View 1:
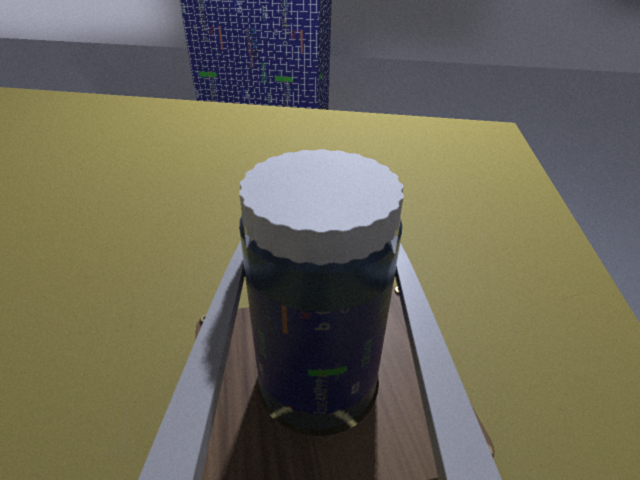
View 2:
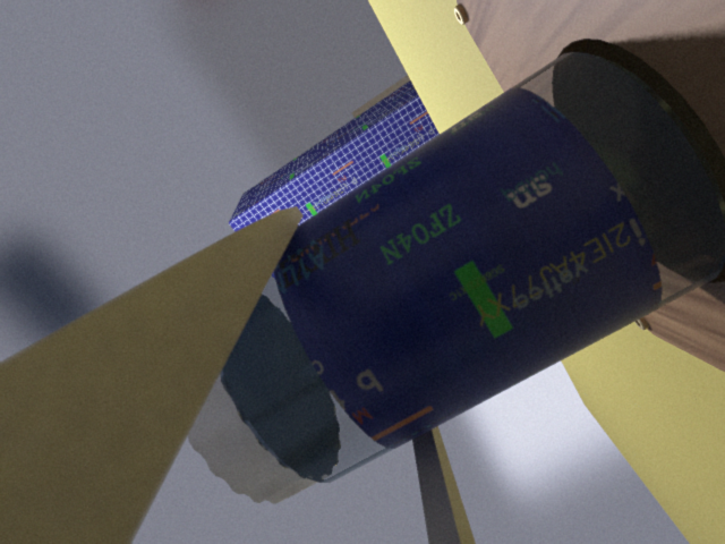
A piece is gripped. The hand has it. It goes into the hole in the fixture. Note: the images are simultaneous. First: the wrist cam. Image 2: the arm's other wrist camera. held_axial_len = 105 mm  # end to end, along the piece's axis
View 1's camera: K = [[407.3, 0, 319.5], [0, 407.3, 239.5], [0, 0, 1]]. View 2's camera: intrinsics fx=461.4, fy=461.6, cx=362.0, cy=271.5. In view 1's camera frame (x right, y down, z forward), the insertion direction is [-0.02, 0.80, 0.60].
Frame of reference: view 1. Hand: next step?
Shift the piece 1 mm toward the viewer. Then push it straight in.
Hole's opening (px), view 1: (318, 376)
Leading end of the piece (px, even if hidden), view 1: (317, 374)
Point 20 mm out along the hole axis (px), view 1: (318, 350)
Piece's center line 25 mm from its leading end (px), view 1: (318, 341)
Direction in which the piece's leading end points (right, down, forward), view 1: [-0.02, 0.80, 0.60]
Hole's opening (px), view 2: (631, 166)
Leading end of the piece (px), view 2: (628, 168)
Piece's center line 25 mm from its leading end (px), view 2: (525, 228)
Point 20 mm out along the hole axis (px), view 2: (547, 216)
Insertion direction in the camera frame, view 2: [0.84, -0.51, -0.16]
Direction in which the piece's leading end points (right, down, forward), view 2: [0.84, -0.51, -0.16]
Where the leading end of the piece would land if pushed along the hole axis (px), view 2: (629, 167)
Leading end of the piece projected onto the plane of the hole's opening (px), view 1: (317, 375)
